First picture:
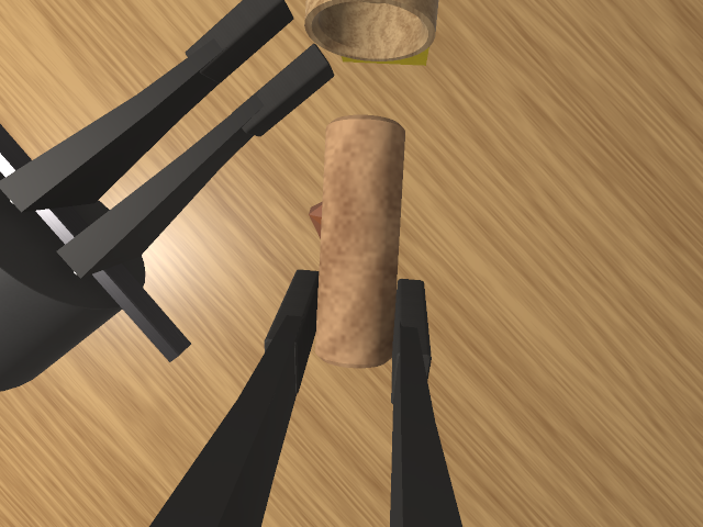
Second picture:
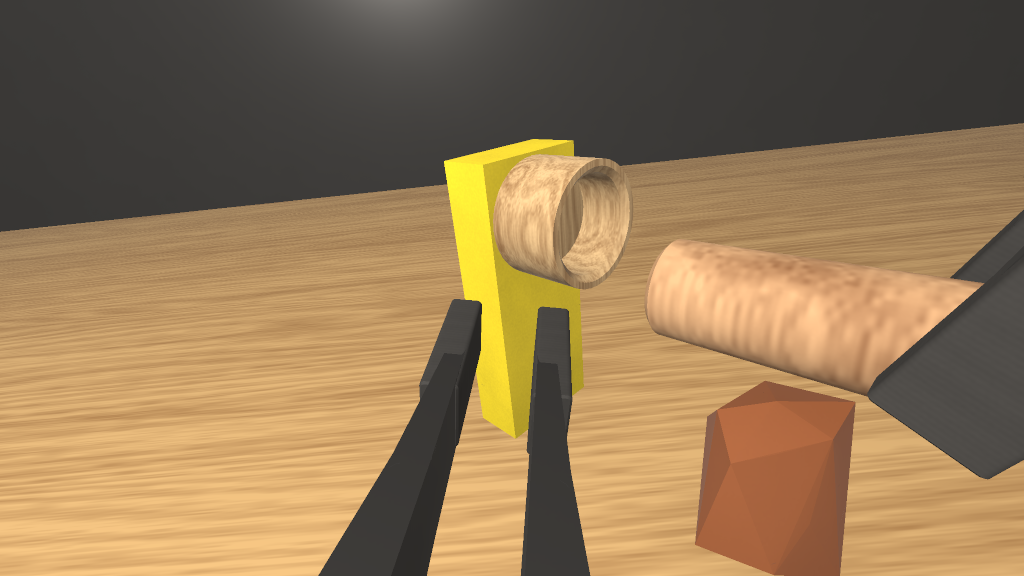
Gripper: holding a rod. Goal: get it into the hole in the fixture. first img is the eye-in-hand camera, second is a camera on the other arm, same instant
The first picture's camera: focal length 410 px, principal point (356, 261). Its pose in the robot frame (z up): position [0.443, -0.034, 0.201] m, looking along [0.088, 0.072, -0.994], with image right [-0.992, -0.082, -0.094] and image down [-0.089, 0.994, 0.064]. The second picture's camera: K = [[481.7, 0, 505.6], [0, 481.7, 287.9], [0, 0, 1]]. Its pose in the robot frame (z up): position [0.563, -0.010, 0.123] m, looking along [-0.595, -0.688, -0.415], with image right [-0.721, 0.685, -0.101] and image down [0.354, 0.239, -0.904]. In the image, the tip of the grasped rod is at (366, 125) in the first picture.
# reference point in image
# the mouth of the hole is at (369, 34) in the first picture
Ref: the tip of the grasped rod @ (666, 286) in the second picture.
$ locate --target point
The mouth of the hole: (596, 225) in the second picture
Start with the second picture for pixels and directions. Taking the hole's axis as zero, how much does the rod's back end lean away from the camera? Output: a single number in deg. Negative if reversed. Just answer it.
1
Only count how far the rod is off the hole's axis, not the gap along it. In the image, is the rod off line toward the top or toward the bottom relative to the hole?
Toward the bottom
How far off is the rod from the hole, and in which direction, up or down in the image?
12.0 mm down
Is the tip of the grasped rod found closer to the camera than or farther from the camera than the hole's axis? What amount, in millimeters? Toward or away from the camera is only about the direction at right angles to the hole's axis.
farther, 5.5 mm
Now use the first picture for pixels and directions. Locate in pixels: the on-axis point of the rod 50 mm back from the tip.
(357, 278)
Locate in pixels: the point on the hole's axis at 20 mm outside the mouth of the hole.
(363, 104)
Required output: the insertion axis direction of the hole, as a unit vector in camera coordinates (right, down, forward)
[0.08, -0.99, -0.07]
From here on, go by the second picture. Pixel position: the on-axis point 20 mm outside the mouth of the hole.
(659, 237)
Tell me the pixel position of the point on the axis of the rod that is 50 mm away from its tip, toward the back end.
(904, 338)
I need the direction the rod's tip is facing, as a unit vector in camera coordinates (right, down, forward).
[-0.71, -0.21, 0.68]
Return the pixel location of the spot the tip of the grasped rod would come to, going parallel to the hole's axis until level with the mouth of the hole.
(597, 268)
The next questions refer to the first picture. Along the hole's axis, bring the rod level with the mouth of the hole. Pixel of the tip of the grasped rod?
(371, 54)
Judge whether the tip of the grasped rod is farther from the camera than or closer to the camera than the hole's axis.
farther
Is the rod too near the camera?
No
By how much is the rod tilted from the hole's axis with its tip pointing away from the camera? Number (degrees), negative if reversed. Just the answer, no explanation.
1
